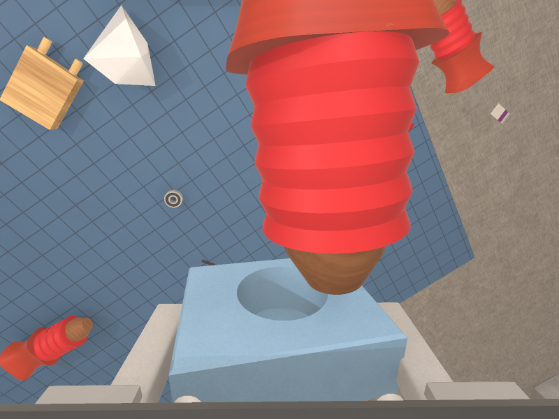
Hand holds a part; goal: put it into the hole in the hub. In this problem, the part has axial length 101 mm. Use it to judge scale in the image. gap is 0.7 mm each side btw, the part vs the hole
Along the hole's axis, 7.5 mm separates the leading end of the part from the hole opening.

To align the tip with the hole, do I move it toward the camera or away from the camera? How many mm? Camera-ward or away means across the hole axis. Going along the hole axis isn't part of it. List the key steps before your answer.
Tip at (334, 278), hole at (282, 289)
Gap along the axis ≈ 7.5 mm
Pushed straight in, it lands at (332, 298)
Its miss has a component of 5.1 px toward the camera
Scale that way ≈ 1.85 px/mm
Offset = 5.1 / 1.85 = 2.8 mm
Answer: Away, 2.8 mm
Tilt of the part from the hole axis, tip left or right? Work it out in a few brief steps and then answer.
Tip at (334, 278)
50 mm back along its center line: (327, 104)
If it were straight, that would be at (347, 103)
The difference has a component of 19.9 px left
At about 4.06 px/mm, that's 19.9 / 4.06 = 4.9 mm
Its back end leans asin(4.9 / 50) = 6° that way, so its tip points right
Answer: Right
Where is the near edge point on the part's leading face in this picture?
(336, 294)
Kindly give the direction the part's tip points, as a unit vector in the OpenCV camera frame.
[0.10, 0.95, 0.30]
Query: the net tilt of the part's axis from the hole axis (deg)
6°
